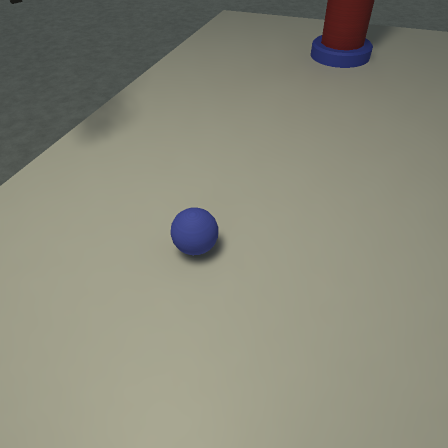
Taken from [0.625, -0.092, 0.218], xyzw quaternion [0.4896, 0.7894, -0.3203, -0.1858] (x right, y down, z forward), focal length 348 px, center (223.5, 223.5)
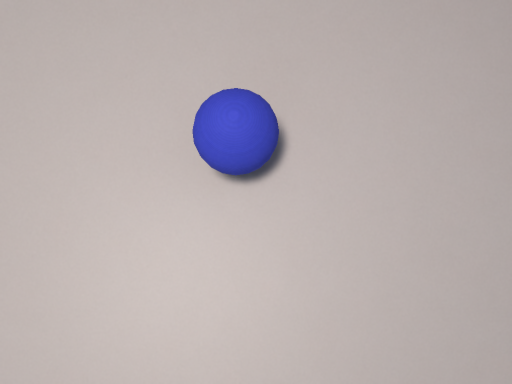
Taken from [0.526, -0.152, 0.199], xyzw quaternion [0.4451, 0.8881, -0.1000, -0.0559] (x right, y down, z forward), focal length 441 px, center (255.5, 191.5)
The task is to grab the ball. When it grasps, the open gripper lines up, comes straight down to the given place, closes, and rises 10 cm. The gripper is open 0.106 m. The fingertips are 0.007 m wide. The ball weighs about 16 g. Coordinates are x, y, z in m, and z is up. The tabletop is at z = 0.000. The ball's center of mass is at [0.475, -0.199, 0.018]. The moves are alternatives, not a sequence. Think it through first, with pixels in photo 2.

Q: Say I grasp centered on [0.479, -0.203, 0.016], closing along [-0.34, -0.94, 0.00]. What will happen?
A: Open fingertips: [159, 44] and [290, 234]
Their height above the table: 0.016 m
Way in: clear.
The fingers overlap it by 0.021 m from their tips.
Width at the pads: 0.036 m
Once gripped, the pads press on it about 10° from head-on.
Weight: about 16 g
Center of mass: [235, 132], 0.005 m horizontally from the middle of where it's gripped
The pads can hold that.
Answer: It's held firmly, and lifts cleanly.

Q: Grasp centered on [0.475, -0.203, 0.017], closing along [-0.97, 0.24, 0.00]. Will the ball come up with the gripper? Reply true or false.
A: Open fingertips: [129, 202] and [318, 58]
Their height above the table: 0.017 m
Way in: clear.
The fingers overlap it by 0.020 m from their tips.
Width at the pads: 0.036 m
Once gripped, the pads press on it head-on.
Weight: about 16 g
Center of mass: [235, 132], 0.005 m horizontally from the middle of where it's gripped
The pads can hold that.
Answer: true

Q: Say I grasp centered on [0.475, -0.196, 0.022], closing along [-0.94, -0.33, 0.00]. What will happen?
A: Open fingertips: [200, 253] and [276, 28]
Their height above the table: 0.022 m
Way in: clear.
The fingers overlap it by 0.016 m from their tips.
Width at the pads: 0.036 m
Once gripped, the pads press on it about 10° from head-on.
Weight: about 16 g
Center of mass: [235, 132], 0.003 m horizontally from the middle of where it's gripped
The pads can hold that.
Answer: It's held firmly, and lifts cleanly.
